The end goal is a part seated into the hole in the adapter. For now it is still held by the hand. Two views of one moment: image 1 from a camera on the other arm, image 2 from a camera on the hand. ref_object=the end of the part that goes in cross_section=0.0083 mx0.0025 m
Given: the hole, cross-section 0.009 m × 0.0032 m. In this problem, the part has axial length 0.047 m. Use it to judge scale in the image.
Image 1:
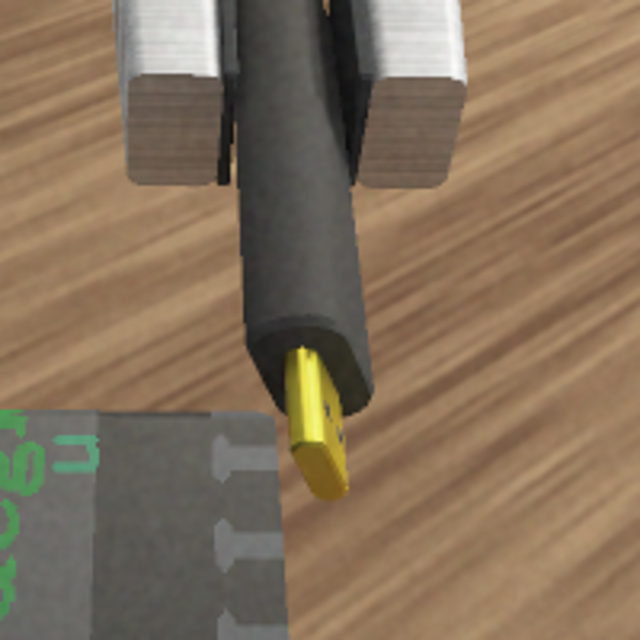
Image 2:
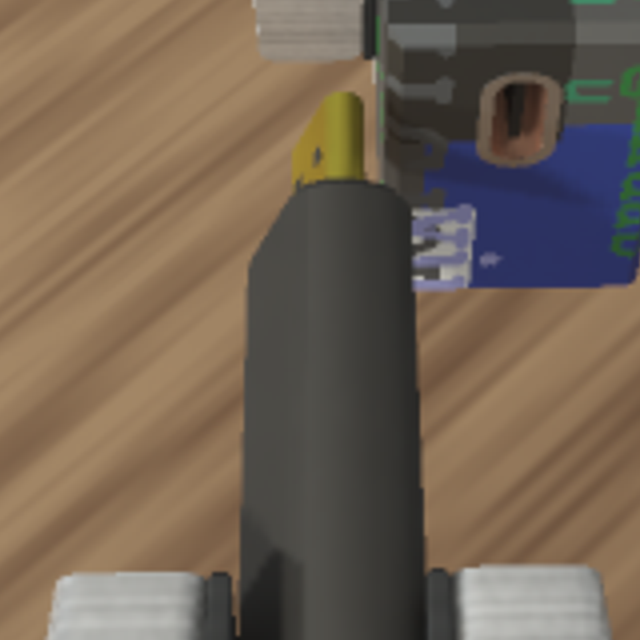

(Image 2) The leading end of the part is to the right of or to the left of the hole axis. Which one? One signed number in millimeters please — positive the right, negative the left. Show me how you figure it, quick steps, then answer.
Tip at [327, 124], hole at [518, 120]
Gap along the axis ≈ 0.2 mm
Pushed straight in, it lands at [327, 122]
Its miss has a component of 191.1 px to the left
Scale that way ≈ 16.27 px/mm
Offset = 191.1 / 16.27 = 11.7 mm
So: -11.7
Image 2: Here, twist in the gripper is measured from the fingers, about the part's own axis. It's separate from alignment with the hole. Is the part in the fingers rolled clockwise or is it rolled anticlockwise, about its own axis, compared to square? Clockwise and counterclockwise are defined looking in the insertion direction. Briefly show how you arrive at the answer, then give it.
Across its tip, its midline runs from [308, 121] to [346, 127]
Square in the fingers, that would run from [307, 124] to [347, 124]
So it's rolled about 19° clockwise
So: clockwise
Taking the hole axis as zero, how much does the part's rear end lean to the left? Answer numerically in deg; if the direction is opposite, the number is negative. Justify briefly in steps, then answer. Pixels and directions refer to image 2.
Tip at [327, 124]
20 mm back along its center line: [329, 464]
If it were straight, that would be at [329, 464]
The difference has a component of 0.0 px to the left
At about 18.71 px/mm, that's 0.0 / 18.71 = 0.0 mm
Its rear end leans asin(0.0 / 20) = 0° that way
So: 0
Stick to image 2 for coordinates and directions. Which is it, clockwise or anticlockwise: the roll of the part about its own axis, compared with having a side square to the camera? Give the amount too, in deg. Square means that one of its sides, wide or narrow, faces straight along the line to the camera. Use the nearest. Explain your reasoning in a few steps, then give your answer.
Across its tip, its midline runs from [308, 121] to [346, 127]
Square to the camera, that would run from [307, 124] to [347, 124]
So it's rolled about 19° clockwise
So: 19° clockwise
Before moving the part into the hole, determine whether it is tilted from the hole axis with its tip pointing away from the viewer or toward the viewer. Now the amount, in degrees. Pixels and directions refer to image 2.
0°
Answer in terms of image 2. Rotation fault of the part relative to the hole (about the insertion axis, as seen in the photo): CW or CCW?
CW
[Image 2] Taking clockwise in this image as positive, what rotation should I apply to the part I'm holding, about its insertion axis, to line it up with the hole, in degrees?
-19°
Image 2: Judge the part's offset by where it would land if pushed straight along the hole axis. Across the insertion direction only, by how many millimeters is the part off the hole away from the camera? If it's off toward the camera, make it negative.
-0.7 mm
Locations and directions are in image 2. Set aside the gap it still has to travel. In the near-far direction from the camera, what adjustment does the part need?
Move it farther from the camera.
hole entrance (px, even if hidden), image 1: [141, 475]
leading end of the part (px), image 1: [319, 474]
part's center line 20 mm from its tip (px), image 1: [298, 217]
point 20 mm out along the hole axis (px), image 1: [143, 218]
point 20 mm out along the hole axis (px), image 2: [548, 459]
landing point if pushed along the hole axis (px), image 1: [320, 476]
